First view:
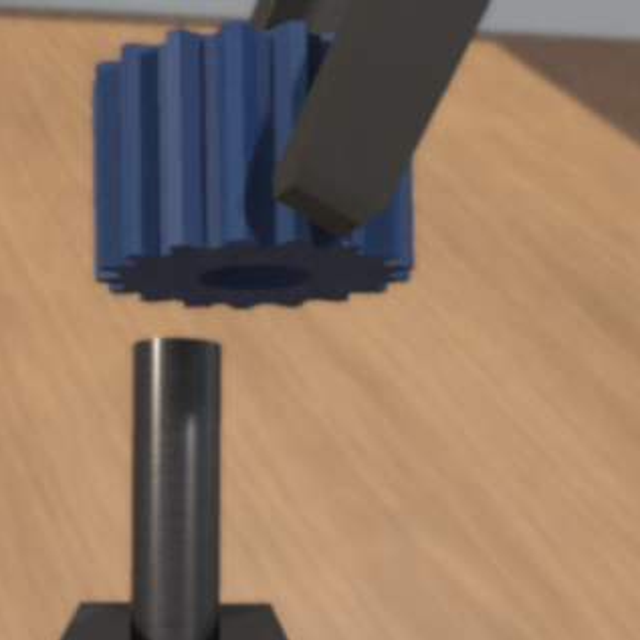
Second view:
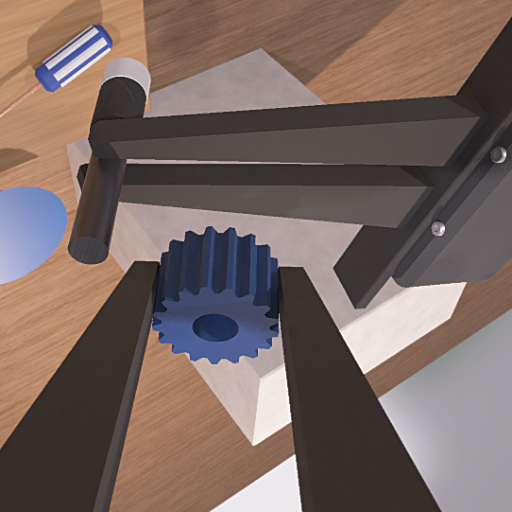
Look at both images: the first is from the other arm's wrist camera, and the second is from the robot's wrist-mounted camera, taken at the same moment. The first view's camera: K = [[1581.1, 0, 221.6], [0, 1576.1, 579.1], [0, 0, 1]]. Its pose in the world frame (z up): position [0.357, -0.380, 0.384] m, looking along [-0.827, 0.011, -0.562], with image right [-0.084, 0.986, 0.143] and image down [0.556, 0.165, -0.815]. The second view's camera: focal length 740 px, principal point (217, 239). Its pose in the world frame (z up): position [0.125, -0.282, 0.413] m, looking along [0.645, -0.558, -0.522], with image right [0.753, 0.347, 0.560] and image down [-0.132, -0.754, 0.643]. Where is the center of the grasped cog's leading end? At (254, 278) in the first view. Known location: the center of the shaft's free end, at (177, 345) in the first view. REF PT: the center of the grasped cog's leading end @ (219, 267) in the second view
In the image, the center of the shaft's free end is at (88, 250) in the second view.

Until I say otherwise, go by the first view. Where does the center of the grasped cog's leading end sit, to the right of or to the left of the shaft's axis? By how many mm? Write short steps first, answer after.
Leading end at (254, 278), shaft at (177, 345)
Gap along the axis ≈ 0.7 mm
Pushed straight on, it lands at (254, 286)
Its miss has a component of 75.8 px to the right
Scale that way ≈ 10.7 px/mm
Offset = 75.8 / 10.7 = 7.1 mm
Final answer: 7.1 mm right
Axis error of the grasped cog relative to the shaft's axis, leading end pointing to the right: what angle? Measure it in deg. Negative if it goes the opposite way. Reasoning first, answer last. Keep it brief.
Leading end at (254, 278)
10 mm back along its center line: (252, 160)
If it were straight, that would be at (254, 160)
The difference has a component of 2.7 px to the left
At about 11.83 px/mm, that's 2.7 / 11.83 = 0.2 mm
Its back end leans asin(0.2 / 10) = 1° that way, so its leading end points to the right
Final answer: 1
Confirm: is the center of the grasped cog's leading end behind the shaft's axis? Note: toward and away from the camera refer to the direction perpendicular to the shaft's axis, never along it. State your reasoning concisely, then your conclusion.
The first view: leading end at (254, 278), shaft at (177, 345)
The second view: leading end at (219, 267), shaft at (88, 250)
Let g be the gap along the axis, d the offset away from the first view's camera, and s the offset to the right in the first view
s ≈ 7.1 mm
In the first view it looks 5.7 mm out along the axis: 0.99 g - 0.17 d = 5.7
In the second view it looks 29.4 mm across the axis (right is positive): -1.0 d + 0.09 s = 29.4
Solving: g = 0.8 mm, d = -28.8 mm
Final answer: No
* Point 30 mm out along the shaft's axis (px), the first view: (179, 56)
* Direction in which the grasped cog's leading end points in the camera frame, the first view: [0.02, 1.00, -0.03]
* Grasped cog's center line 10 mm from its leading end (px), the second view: (217, 302)
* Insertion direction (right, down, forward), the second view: [0.04, -0.71, 0.70]
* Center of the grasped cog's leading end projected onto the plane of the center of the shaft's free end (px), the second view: (219, 265)
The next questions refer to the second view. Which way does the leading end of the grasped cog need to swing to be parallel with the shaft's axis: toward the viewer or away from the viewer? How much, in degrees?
1 degree away
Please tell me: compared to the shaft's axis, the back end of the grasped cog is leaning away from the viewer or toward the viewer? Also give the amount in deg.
1 degree away
